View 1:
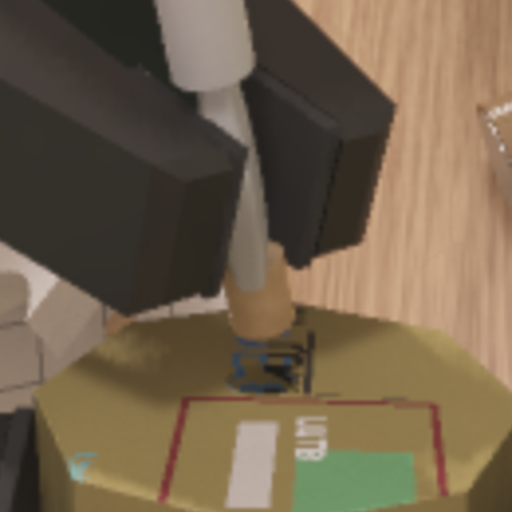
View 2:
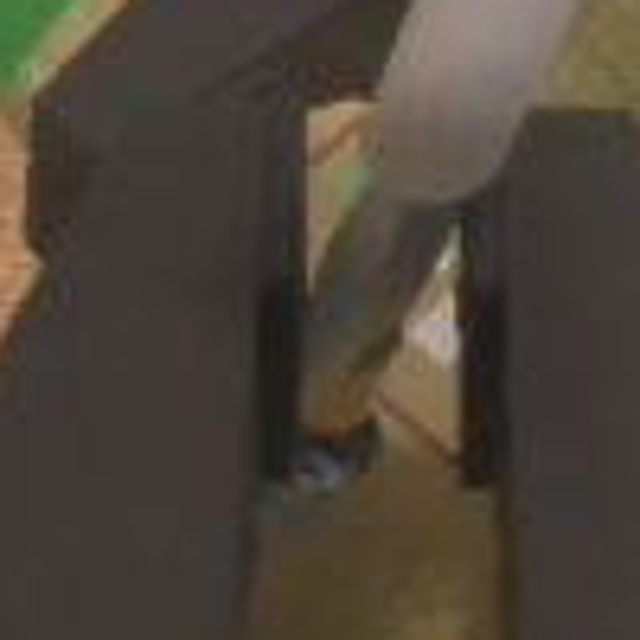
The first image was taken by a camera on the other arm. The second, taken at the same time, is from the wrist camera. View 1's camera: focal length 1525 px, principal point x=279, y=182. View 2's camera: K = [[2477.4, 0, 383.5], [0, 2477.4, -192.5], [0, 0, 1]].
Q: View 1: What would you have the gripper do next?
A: Tilt the gripped component's back end 10 degrees right and 9 degrees away from the camera, pivoting on its tip. Then guide it straight in.
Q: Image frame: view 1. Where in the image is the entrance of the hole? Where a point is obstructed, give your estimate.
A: x=263, y=379
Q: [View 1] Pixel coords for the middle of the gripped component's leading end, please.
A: x=263, y=322
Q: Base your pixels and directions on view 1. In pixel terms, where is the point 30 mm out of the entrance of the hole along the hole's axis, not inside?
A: x=265, y=98
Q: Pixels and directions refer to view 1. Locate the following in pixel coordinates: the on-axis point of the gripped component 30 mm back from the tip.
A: x=209, y=52
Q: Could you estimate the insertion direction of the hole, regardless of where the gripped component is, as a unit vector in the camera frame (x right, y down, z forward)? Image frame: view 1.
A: [-0.01, 0.95, 0.31]
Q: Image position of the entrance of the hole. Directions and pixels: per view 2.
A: x=327, y=436
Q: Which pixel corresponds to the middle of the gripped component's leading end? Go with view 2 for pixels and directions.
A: x=325, y=388
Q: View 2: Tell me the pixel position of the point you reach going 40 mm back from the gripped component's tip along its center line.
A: x=487, y=18
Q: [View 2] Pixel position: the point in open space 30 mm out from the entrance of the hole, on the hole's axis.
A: x=324, y=176
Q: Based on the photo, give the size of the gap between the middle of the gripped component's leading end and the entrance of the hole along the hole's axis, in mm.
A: 6.3 mm
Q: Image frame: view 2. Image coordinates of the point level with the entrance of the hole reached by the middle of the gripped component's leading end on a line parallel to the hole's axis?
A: x=325, y=438
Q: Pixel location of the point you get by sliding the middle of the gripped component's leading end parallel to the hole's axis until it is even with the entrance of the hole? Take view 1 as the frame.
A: x=263, y=378
